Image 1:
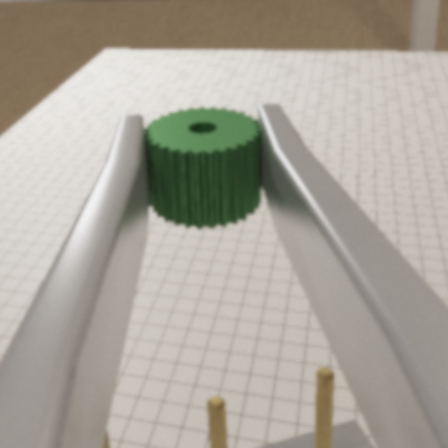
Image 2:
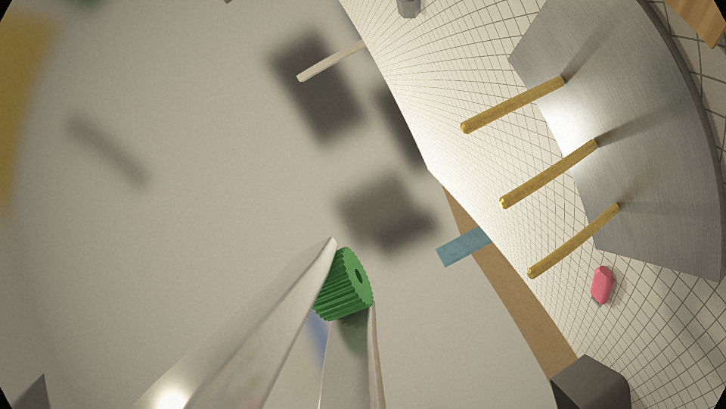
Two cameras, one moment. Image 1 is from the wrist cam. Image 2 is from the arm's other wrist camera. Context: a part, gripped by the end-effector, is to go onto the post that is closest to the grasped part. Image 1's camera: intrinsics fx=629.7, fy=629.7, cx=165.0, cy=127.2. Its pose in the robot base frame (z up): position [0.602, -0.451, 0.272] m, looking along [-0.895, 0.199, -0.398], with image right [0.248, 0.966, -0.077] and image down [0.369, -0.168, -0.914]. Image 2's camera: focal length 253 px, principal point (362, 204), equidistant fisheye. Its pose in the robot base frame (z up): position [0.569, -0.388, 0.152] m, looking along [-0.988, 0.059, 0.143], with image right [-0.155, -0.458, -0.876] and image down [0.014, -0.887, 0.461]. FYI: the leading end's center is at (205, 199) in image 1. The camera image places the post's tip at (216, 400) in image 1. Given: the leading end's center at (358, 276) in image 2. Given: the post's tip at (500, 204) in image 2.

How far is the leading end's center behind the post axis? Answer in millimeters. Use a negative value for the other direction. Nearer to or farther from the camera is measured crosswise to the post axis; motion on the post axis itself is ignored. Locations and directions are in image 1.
+1.2
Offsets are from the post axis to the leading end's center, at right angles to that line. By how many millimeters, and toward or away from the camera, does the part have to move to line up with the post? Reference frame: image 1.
1.2 mm toward the camera.
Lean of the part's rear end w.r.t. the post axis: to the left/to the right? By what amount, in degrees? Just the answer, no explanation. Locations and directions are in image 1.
1° right
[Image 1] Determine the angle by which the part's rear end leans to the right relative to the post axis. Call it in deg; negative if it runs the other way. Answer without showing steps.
+1
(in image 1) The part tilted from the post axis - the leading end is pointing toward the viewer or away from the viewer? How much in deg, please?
0°
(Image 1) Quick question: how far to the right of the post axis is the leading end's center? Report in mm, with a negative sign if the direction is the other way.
+0.4
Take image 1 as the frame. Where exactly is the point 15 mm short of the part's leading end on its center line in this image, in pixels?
(203, 149)
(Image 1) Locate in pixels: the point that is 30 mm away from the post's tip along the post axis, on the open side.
(211, 324)
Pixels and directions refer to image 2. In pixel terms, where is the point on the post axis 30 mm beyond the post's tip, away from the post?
(443, 236)
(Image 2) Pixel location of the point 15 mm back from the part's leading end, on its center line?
(330, 287)
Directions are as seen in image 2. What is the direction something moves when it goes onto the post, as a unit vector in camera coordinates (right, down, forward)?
[0.88, -0.46, -0.14]
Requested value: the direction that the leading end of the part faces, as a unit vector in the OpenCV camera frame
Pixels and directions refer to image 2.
[0.88, -0.45, -0.14]
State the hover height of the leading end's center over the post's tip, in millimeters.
71.8
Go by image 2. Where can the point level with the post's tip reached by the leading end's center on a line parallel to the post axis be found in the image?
(499, 203)
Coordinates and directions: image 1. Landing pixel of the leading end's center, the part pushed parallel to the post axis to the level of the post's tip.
(217, 397)
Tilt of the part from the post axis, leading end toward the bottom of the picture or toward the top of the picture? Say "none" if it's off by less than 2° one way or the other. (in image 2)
none
